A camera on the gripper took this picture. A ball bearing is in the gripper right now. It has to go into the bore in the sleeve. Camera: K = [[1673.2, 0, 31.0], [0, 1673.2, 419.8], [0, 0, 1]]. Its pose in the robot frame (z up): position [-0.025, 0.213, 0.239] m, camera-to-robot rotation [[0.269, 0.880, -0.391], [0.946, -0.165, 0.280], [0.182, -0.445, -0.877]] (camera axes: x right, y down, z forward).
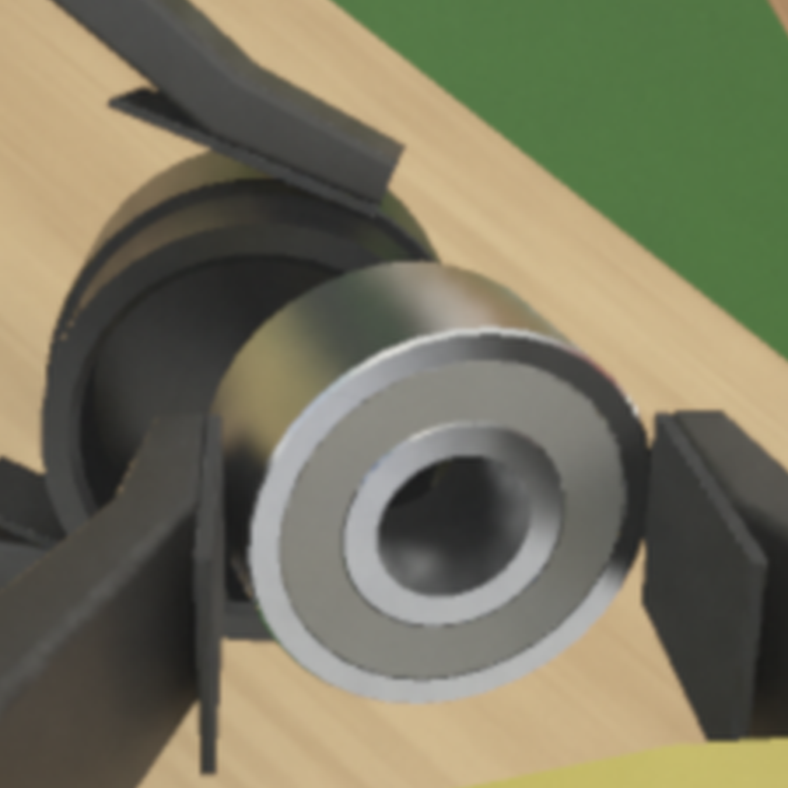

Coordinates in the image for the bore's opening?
x=257, y=440
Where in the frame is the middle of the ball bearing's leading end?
x=388, y=444
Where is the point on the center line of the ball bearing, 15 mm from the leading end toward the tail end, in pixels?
x=452, y=526
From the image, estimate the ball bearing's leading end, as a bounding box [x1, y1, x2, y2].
[202, 262, 572, 610]
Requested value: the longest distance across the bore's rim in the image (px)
364 px
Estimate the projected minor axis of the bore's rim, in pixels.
341 px
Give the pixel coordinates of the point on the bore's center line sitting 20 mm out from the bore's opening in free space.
x=255, y=516
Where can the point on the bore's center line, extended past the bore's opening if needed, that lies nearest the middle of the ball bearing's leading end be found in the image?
x=256, y=470
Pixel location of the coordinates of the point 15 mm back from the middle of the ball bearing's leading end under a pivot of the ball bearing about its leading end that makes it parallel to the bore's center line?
x=402, y=503
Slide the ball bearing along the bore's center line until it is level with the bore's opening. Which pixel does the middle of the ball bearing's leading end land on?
x=382, y=415
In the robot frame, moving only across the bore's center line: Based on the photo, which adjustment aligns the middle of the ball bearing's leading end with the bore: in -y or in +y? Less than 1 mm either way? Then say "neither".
-y
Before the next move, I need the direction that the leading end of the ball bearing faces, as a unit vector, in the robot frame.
[-0.75, 0.19, -0.63]
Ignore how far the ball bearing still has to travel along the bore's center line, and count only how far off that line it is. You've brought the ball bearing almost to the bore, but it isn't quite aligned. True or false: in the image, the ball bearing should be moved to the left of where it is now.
True
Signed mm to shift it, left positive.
11.5 mm
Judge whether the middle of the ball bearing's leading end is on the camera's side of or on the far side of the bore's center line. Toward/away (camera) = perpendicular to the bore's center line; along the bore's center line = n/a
camera's side
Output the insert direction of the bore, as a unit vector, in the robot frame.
[-0.59, 0.44, -0.67]
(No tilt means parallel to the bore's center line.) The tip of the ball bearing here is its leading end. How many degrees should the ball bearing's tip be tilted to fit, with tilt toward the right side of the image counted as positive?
14°
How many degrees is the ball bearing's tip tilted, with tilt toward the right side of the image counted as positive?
-14°
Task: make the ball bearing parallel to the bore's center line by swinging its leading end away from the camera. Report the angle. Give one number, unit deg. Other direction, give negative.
10
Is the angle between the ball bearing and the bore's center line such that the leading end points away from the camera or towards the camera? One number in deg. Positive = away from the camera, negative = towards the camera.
-10
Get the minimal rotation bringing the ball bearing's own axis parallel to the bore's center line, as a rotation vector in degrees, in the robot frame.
[9, -8, -13]
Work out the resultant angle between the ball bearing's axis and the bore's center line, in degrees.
17°
